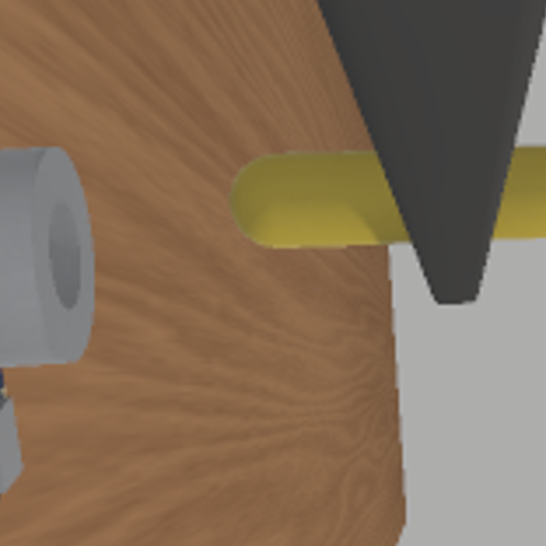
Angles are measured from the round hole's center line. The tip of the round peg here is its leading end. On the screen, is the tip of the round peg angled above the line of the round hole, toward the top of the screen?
Yes

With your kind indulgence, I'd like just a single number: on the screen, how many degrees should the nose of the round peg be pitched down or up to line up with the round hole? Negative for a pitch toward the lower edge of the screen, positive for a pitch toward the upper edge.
-2°

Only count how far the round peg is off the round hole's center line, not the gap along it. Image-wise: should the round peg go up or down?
Down

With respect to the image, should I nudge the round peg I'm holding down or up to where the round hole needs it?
down

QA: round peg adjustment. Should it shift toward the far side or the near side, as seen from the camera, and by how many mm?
Near side, 2.3 mm

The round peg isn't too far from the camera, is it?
Yes, it is.

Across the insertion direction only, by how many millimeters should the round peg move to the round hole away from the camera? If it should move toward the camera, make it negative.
-2.3 mm
